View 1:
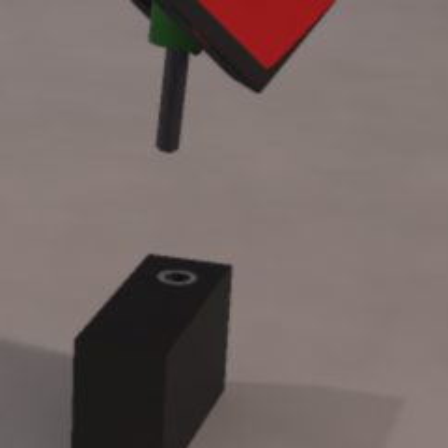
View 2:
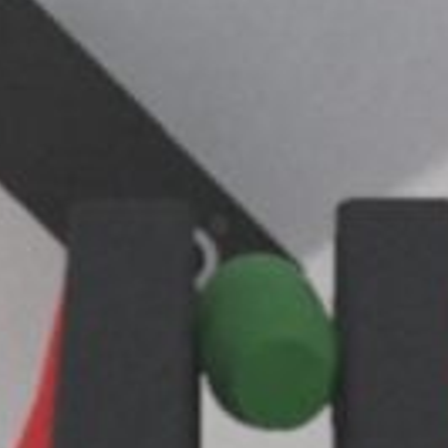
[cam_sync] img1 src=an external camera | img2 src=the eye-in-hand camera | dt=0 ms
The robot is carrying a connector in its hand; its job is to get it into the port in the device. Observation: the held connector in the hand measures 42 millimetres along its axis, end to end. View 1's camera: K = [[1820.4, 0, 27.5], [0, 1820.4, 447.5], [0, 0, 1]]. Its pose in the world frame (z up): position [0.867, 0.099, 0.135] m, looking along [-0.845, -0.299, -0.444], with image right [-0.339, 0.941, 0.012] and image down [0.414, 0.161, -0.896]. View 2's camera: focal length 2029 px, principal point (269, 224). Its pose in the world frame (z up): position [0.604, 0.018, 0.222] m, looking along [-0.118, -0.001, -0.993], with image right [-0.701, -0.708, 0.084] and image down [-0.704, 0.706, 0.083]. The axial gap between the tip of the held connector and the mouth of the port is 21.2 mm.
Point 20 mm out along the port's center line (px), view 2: (192, 282)
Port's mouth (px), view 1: (177, 277)
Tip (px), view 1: (166, 150)
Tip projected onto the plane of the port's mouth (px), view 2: (228, 253)
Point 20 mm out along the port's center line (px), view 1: (182, 164)
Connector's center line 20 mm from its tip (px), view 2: (259, 321)
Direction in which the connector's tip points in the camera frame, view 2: [-0.07, -0.15, 0.99]
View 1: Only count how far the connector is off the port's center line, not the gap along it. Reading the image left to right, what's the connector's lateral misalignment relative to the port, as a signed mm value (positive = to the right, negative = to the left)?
-3 mm
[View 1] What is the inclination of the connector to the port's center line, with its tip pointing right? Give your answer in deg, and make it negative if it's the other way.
-4
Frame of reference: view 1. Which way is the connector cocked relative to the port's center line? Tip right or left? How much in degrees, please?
Left, 4°
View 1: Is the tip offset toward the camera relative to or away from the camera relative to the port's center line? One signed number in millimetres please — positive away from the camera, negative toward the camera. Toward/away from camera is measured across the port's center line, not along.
4
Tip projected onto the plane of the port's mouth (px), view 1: (161, 269)
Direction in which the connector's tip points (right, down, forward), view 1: [-0.08, 0.90, 0.43]
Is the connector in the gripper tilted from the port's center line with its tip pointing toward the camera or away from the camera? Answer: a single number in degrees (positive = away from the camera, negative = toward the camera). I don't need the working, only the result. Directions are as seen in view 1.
-1
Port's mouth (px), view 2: (183, 260)
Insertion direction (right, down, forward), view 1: [-0.01, 0.90, 0.44]
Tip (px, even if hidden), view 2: (244, 276)
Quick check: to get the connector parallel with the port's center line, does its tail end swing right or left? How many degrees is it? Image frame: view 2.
Right, 1°
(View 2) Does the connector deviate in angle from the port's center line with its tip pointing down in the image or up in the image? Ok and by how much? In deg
Up, 4°
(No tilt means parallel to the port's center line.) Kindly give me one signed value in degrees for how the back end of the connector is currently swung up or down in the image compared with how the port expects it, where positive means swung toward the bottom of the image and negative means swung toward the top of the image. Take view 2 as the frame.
+4°
